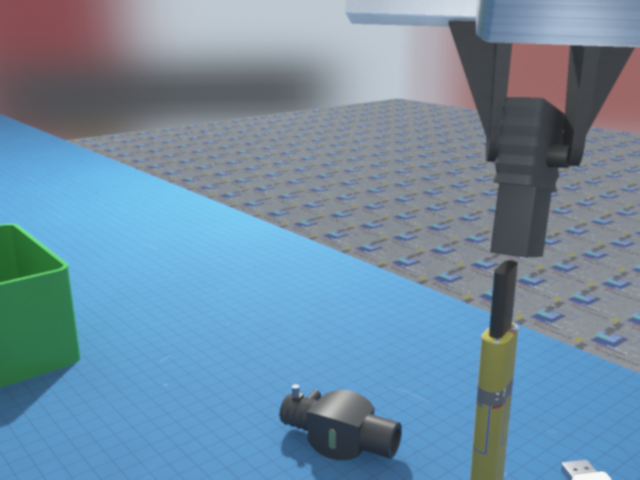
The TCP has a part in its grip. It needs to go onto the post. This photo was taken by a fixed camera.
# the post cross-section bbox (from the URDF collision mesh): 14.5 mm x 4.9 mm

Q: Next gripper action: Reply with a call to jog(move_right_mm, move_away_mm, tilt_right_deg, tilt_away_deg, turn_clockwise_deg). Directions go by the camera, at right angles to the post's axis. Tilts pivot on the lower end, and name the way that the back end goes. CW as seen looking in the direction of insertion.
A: jog(-3.2, -3.3, -2, -17, 0)
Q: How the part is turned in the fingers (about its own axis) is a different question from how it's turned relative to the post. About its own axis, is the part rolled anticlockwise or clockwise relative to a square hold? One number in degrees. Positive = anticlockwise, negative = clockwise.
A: -23.1
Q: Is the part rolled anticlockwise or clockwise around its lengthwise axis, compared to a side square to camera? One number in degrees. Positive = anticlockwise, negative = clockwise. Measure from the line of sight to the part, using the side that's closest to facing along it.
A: -15.3
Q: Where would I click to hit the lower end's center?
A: [517, 254]
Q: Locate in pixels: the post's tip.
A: [506, 266]
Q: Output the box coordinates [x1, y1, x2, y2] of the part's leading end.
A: [488, 252, 543, 257]
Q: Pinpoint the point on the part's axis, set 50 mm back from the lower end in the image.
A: [536, 108]
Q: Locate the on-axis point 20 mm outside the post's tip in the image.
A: [511, 210]
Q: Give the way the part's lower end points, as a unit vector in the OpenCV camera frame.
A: [-0.11, 0.99, 0.07]
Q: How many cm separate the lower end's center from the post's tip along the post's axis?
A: 0.3 cm
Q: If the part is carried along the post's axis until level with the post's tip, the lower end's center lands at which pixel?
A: [516, 264]
